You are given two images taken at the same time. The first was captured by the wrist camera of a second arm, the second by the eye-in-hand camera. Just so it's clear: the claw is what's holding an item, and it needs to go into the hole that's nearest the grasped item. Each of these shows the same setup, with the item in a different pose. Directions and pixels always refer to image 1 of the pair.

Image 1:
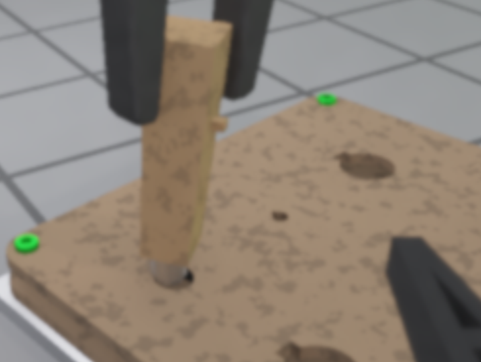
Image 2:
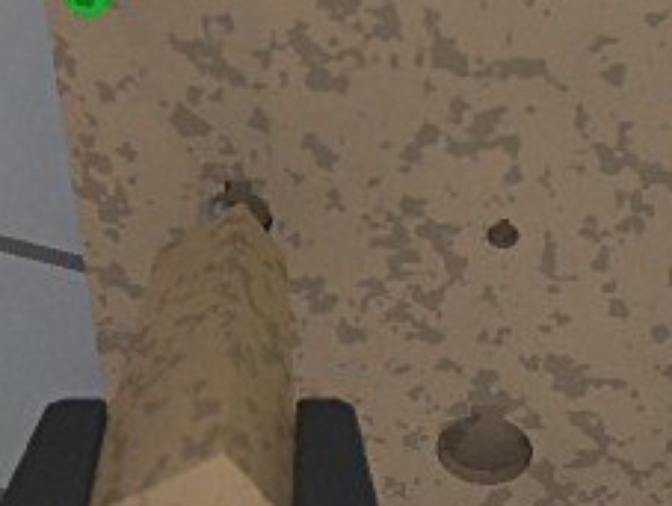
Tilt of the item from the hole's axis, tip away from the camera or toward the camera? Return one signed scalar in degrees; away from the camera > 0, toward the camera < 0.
-5
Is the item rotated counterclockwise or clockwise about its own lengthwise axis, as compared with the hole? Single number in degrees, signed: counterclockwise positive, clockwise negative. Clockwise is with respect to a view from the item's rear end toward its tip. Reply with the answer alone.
32
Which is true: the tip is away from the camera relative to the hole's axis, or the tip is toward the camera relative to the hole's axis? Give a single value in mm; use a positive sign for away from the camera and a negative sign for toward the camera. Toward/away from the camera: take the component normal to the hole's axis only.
-1.0
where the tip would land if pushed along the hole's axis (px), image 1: (168, 280)
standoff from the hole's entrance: 0.5 mm

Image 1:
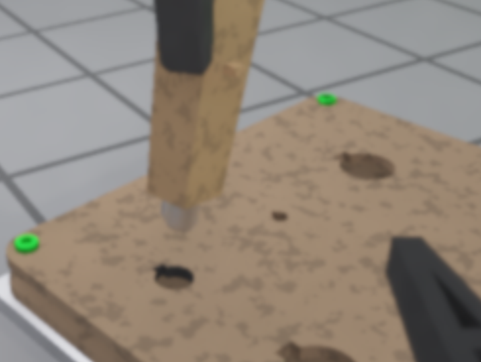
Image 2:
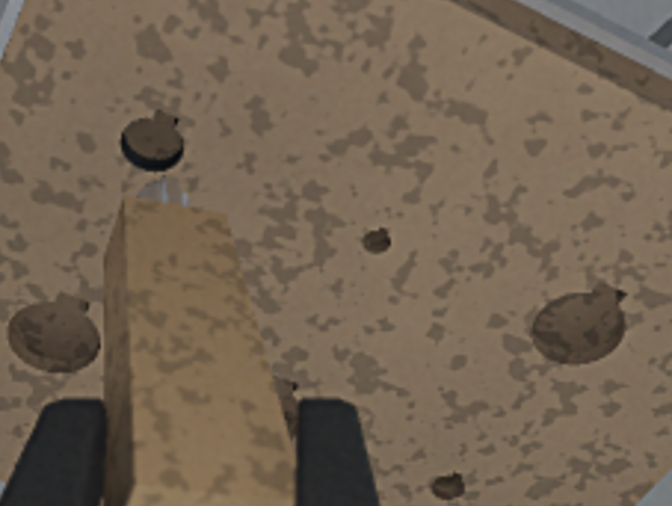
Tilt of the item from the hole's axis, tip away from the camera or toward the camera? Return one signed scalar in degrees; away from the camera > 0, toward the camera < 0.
-8
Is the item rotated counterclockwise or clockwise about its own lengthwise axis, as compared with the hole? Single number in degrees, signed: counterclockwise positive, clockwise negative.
7
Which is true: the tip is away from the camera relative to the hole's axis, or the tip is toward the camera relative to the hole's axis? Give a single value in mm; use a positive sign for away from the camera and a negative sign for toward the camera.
1.8
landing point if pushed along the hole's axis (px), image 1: (180, 272)
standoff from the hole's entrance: 11.2 mm

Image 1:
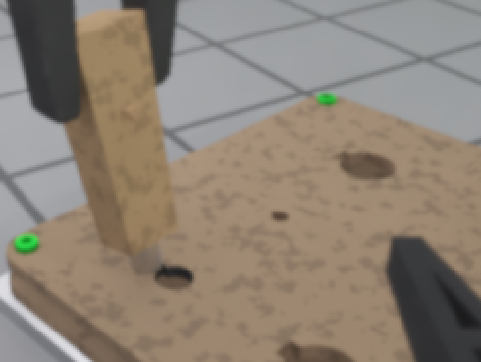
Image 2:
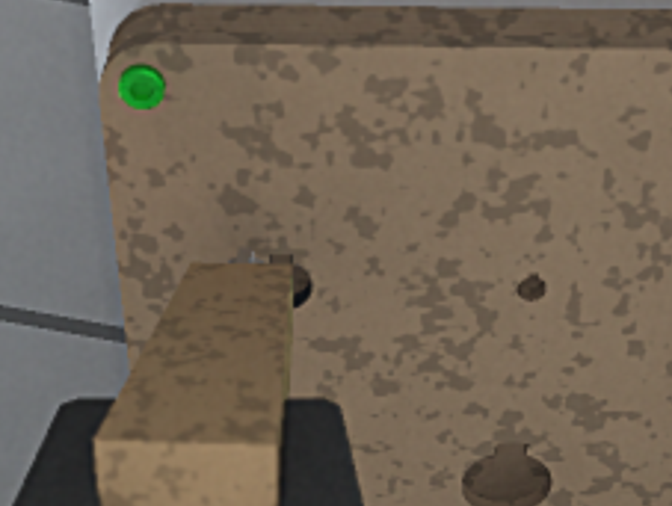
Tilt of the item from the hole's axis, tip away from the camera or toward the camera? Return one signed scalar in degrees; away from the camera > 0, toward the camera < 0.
-7
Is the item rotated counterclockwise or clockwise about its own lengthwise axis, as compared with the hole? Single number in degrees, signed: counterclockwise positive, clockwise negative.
1
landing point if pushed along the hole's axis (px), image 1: (148, 278)
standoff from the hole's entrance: 2.2 mm

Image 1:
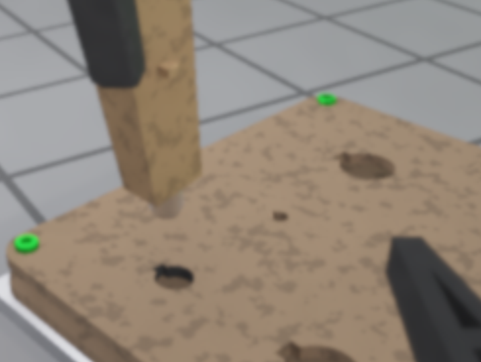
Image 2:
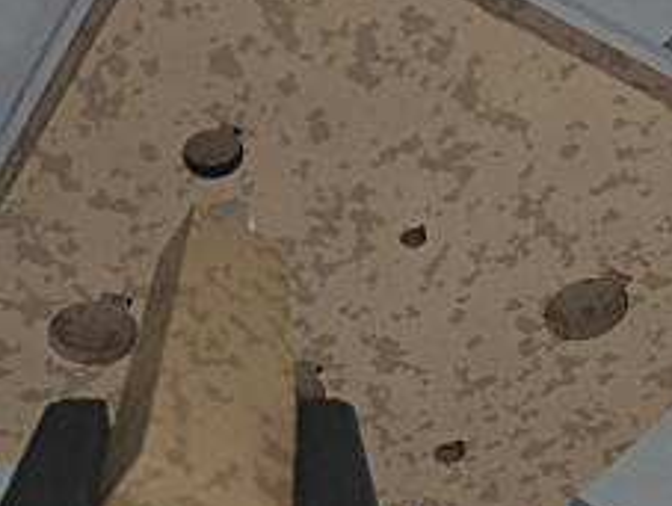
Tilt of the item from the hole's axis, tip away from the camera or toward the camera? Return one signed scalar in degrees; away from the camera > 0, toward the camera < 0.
6
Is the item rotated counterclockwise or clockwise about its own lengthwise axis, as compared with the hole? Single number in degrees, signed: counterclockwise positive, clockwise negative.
0
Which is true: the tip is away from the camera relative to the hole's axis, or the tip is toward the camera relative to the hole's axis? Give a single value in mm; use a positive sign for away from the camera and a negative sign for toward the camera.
1.1
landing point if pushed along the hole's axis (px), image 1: (169, 274)
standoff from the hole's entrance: 15.3 mm

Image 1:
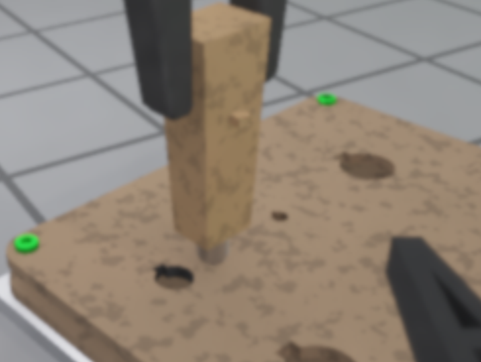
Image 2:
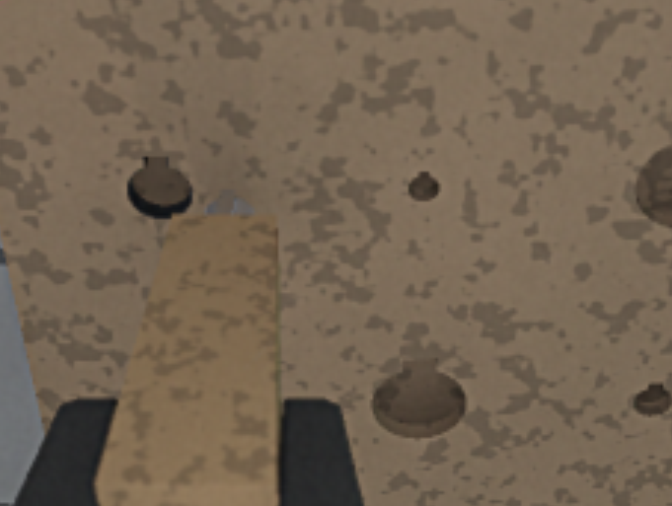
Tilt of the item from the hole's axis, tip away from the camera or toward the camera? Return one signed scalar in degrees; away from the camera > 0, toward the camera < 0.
1
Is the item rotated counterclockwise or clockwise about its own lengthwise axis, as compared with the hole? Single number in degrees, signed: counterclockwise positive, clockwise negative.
-1
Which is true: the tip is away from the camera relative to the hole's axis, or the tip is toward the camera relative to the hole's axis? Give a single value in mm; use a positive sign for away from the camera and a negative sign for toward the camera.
4.9
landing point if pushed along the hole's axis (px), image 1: (212, 263)
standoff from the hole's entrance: 1.6 mm

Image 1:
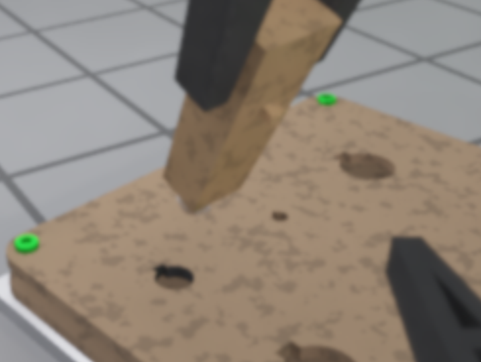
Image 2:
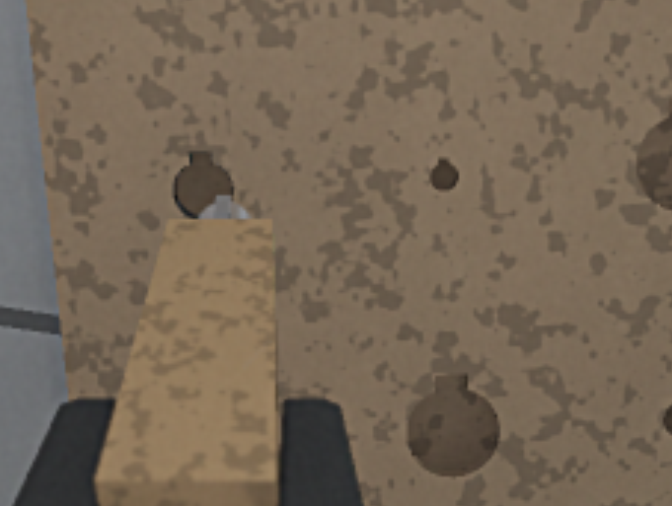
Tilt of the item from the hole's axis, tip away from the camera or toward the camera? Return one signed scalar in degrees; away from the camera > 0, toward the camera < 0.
21
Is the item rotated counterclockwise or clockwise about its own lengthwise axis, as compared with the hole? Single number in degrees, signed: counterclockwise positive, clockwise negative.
-2
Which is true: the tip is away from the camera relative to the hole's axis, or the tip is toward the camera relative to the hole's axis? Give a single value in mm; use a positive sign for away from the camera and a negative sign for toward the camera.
1.7
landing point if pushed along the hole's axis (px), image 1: (192, 272)
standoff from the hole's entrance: 16.4 mm
